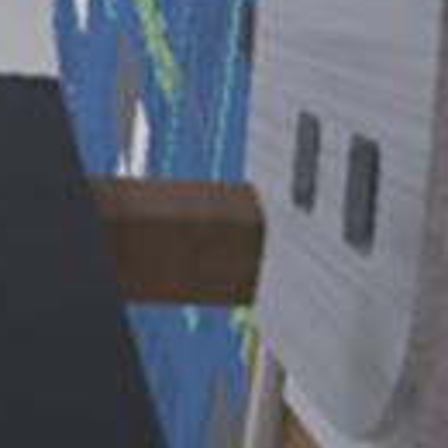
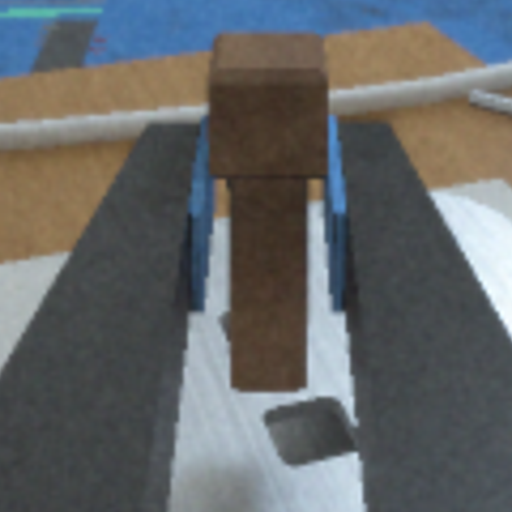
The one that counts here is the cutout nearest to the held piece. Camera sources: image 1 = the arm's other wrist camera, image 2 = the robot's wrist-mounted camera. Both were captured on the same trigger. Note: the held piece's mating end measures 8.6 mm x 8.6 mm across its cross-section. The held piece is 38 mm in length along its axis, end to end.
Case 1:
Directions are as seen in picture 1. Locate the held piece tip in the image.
[253, 244]
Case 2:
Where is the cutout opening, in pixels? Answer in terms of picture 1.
[360, 194]
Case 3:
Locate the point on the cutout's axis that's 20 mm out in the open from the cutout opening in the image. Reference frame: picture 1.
[126, 185]
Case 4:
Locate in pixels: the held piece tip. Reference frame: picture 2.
[268, 367]
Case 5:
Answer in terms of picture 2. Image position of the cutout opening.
[311, 429]
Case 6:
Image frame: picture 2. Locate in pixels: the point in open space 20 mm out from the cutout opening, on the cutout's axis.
[313, 277]
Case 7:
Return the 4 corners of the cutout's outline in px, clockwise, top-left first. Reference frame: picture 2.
[258, 410], [336, 393], [367, 449], [284, 469]
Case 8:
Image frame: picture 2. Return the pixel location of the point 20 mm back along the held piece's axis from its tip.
[268, 208]
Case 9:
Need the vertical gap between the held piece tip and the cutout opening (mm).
8.7
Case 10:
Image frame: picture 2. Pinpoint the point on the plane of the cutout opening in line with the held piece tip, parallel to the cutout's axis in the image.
[268, 431]
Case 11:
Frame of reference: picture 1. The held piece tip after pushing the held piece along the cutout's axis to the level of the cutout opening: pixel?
[351, 247]
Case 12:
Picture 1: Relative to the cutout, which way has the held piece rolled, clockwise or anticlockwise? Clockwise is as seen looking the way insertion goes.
clockwise
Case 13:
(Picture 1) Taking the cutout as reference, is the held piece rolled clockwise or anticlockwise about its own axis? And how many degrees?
18.0° clockwise
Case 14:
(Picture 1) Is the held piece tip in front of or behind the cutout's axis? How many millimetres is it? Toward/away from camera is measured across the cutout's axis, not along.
2.0 mm behind
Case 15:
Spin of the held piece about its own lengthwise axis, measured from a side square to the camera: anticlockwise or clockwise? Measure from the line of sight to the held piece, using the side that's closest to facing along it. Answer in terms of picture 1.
clockwise
